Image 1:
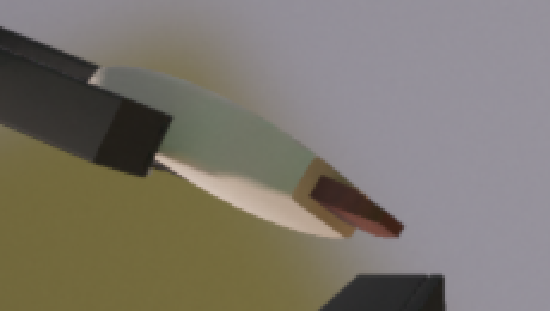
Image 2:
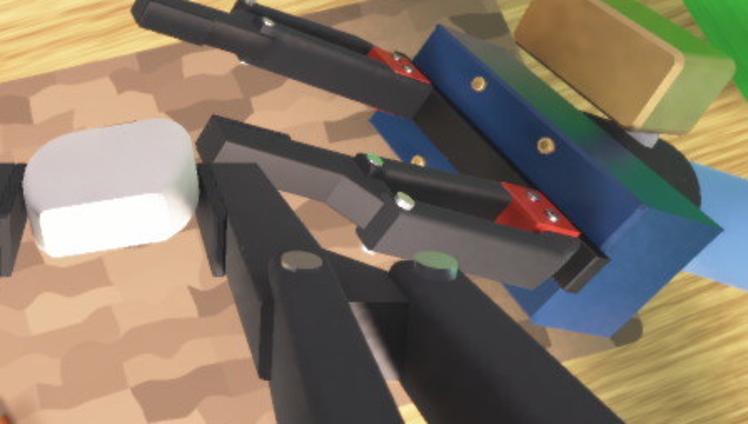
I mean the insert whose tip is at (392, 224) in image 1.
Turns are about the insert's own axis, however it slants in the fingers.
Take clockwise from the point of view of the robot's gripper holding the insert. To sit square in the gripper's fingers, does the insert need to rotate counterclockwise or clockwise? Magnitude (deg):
Clockwise, 11°
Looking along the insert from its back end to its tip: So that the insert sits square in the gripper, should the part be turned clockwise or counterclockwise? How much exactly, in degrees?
Clockwise, 11°
